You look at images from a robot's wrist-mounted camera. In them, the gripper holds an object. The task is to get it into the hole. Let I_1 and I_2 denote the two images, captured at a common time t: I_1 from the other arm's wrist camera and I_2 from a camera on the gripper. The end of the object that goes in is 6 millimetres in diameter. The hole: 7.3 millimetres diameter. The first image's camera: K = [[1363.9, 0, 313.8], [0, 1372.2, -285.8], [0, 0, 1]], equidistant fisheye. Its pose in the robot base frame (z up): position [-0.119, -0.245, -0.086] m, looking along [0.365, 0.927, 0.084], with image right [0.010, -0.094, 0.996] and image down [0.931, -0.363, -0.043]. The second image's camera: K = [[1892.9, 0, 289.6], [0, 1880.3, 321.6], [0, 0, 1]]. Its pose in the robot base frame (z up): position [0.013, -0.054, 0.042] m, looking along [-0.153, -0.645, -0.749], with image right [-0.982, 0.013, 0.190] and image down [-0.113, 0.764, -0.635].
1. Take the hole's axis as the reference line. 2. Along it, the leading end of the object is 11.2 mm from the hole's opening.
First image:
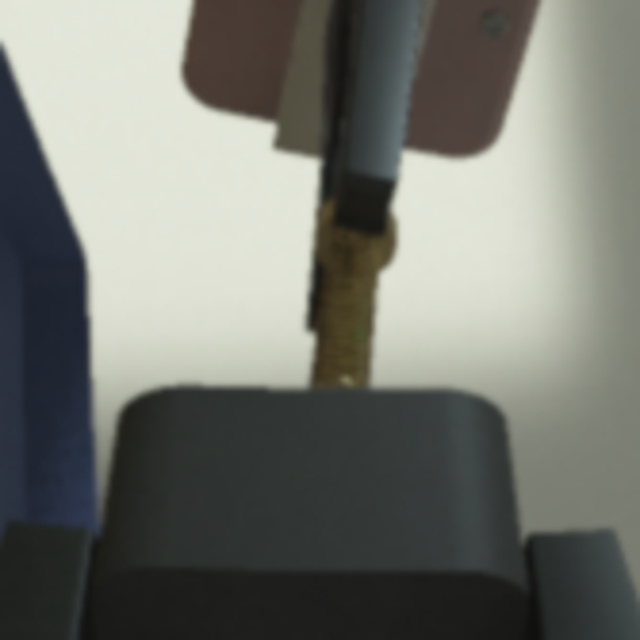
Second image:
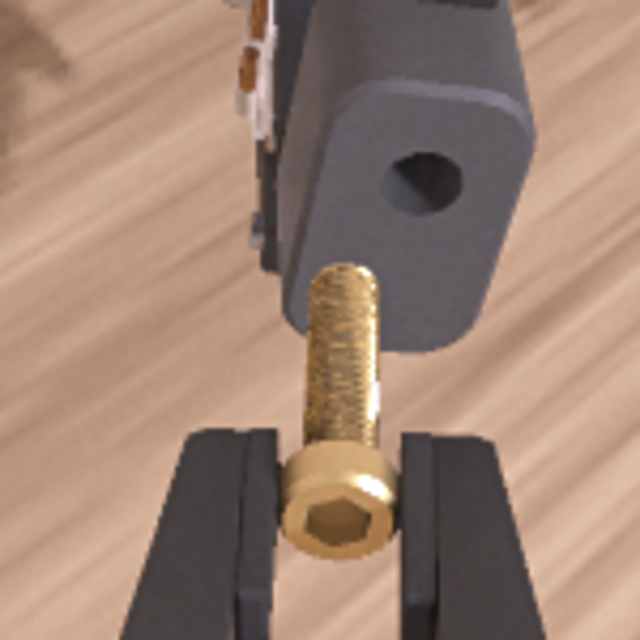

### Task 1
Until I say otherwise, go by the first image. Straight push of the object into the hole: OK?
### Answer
No. Swing the object's tail end 5° to the left and 5° nearer to the camera, pivoting on its tip. Move the object 4 mm to the right and 7 mm nearer to the camera. Then slide it straight in.
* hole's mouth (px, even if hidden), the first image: [379, 449]
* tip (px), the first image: [337, 402]
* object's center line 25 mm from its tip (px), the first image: [355, 243]
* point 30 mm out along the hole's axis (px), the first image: [371, 218]
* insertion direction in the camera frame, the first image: [-0.01, 0.37, -0.93]
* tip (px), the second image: [344, 289]
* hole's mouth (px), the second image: [422, 184]
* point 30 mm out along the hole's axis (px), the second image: [454, 430]
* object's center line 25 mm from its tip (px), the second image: [338, 490]
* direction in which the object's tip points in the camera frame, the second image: [0.04, -0.62, 0.78]
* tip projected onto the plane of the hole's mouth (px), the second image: [338, 204]
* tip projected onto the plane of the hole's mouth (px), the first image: [337, 496]
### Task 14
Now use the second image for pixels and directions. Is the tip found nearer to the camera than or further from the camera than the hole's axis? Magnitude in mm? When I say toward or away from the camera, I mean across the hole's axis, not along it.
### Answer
further, 1 mm
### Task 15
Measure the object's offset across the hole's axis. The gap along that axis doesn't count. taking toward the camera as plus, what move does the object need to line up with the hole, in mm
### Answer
+1 mm
